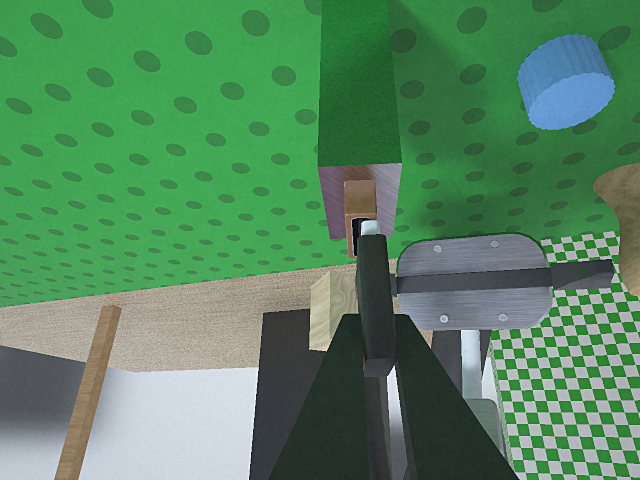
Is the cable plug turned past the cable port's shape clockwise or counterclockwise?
clockwise

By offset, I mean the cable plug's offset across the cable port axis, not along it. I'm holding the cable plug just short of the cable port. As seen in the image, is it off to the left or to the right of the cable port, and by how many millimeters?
To the right, 2.7 mm

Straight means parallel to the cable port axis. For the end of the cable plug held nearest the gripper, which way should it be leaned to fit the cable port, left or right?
left

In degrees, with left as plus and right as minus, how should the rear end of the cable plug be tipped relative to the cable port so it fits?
+2°
